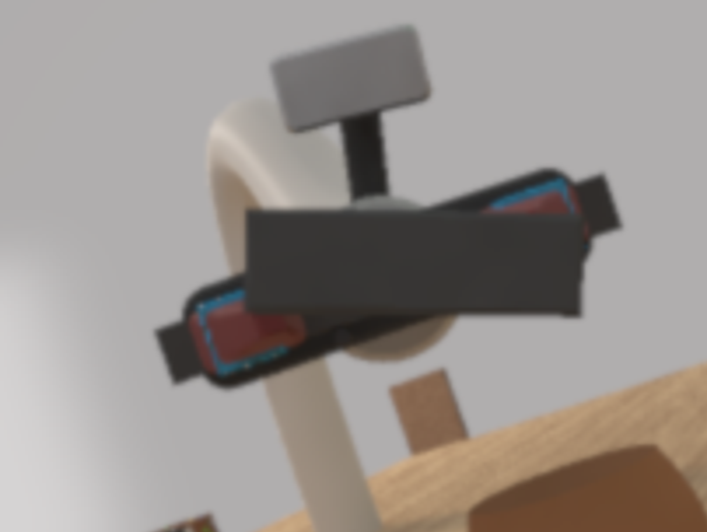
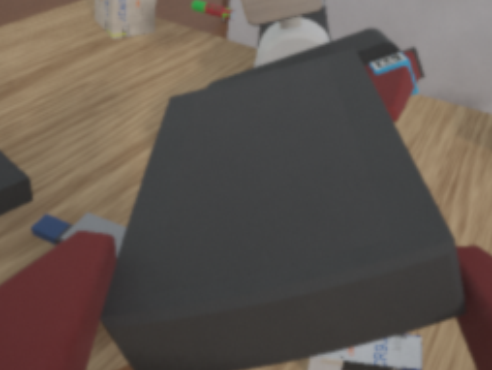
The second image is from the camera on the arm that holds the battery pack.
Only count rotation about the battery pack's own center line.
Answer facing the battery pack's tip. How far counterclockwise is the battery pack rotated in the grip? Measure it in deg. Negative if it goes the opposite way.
-20.1
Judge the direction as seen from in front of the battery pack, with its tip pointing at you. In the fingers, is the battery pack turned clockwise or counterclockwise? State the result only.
clockwise
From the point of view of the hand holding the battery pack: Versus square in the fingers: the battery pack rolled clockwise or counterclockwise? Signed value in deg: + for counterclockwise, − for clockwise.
+20.1
